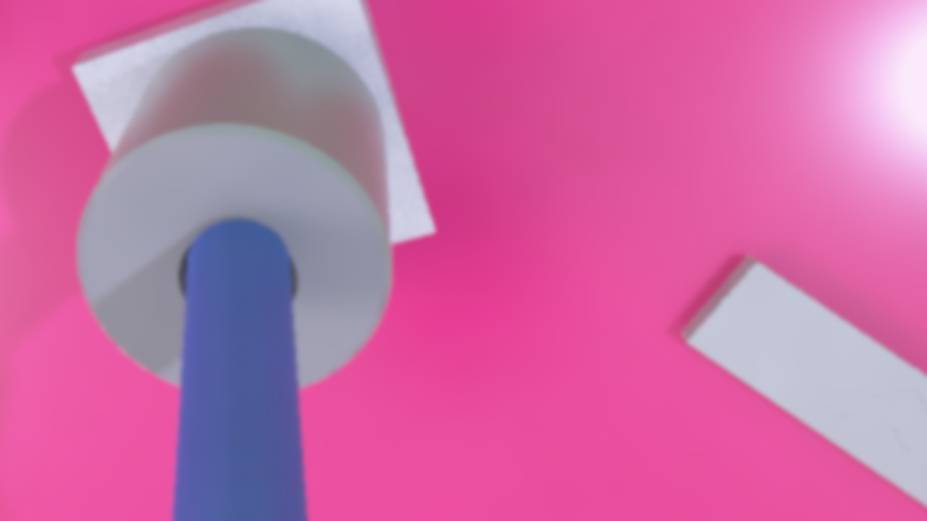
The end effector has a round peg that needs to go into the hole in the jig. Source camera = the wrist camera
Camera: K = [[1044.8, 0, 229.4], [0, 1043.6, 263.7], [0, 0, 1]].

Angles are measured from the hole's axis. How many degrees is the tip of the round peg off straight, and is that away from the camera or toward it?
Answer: 4°, toward the camera

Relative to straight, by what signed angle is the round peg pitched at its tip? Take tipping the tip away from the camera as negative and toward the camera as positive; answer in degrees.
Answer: +4°

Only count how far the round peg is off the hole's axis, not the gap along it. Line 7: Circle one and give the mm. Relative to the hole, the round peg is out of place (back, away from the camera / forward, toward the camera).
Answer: Forward, toward the camera, 3.8 mm

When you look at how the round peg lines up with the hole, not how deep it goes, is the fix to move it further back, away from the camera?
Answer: Yes

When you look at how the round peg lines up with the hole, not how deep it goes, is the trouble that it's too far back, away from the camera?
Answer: No

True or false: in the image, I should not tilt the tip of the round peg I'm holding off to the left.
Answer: True

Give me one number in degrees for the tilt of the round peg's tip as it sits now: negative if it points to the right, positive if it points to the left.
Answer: +7°

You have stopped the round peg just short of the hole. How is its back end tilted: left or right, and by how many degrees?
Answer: Right, 7°
